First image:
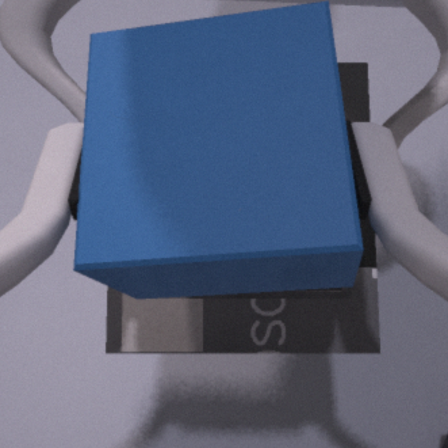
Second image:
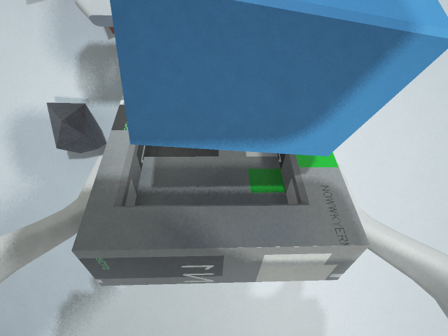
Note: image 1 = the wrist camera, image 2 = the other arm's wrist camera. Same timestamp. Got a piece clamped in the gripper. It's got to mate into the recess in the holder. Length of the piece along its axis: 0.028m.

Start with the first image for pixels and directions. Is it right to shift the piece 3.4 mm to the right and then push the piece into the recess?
No. Swing the piece's tail end 10.0 degrees to the right and 14.4 degrees toward the bottom of the picture, pivoting on its leading end. Twist it 3.0 degrees clockwise, as seen from its tail end. Then make that move, and push it straight in.
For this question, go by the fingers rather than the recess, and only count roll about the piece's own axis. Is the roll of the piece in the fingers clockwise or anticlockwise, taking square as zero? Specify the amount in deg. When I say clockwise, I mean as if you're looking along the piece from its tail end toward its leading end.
Anticlockwise, 1.8 degrees
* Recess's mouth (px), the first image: (250, 198)
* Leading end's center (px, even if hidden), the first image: (237, 191)
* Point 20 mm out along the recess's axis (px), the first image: (257, 192)
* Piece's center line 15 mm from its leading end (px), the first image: (223, 160)
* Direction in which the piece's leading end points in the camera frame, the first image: [0.18, 0.39, 0.90]
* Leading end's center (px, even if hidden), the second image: (229, 76)
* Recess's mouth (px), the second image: (212, 139)
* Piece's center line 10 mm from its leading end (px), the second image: (242, 34)
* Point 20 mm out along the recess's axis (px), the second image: (212, 64)
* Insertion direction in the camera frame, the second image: [-0.03, 0.65, 0.76]
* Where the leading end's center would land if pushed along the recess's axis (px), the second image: (225, 140)
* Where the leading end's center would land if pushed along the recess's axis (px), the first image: (234, 197)
